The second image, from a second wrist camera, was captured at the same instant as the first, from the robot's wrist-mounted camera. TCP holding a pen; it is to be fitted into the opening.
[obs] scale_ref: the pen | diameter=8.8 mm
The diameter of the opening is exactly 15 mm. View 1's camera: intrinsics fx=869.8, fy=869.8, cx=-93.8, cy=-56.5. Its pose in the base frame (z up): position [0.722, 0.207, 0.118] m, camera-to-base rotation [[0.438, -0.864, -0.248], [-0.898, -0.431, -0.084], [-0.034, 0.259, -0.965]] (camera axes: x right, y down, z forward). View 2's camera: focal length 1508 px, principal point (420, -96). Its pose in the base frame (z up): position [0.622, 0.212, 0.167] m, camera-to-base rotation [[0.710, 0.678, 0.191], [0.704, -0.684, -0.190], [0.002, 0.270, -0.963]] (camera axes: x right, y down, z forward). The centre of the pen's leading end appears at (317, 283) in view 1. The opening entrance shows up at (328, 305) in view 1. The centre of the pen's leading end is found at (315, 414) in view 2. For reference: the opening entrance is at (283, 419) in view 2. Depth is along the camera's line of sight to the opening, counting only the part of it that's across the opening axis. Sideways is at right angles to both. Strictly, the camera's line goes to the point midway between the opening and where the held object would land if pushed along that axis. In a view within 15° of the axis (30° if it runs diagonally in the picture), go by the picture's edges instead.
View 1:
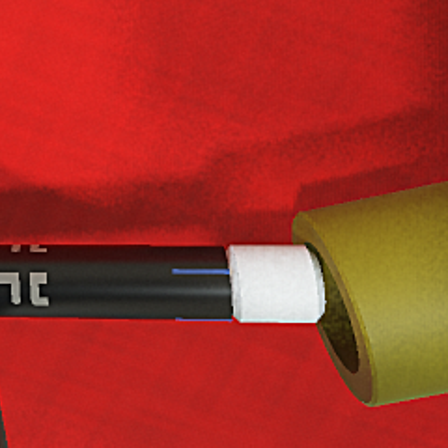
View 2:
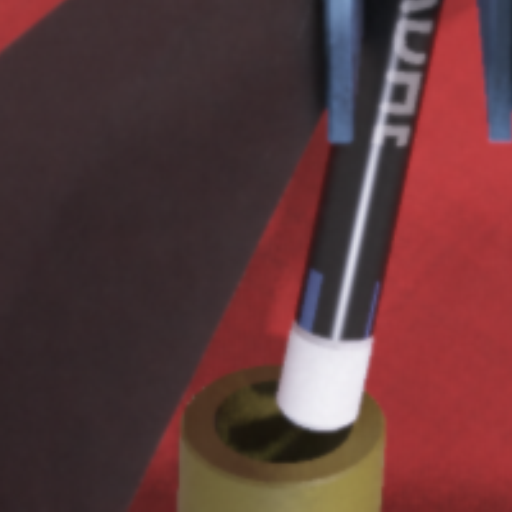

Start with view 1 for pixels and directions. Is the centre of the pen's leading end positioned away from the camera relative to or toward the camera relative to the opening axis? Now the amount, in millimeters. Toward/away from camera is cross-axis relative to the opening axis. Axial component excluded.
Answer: toward, 2.1 mm
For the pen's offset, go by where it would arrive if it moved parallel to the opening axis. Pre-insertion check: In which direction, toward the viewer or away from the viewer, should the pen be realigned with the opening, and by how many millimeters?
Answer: Away from the viewer, 2.1 mm
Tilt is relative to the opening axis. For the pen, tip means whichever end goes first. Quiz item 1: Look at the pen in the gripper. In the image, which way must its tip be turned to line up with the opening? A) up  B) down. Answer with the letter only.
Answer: A
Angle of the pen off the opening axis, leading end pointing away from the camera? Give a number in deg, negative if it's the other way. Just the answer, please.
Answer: -1
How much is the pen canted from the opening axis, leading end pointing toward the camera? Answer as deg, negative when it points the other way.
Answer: +1
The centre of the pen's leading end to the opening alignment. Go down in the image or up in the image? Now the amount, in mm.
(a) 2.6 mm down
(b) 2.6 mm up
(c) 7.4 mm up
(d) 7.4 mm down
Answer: a
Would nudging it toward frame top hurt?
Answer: Yes
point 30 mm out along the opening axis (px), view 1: (85, 354)
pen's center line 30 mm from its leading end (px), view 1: (65, 281)
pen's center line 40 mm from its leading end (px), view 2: (389, 58)
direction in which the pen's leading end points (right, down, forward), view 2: [-0.20, 0.97, 0.12]
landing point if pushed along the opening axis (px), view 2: (314, 421)
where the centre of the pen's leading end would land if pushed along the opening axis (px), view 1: (324, 282)
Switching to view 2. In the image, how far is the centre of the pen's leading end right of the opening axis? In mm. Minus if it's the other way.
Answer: +3.4
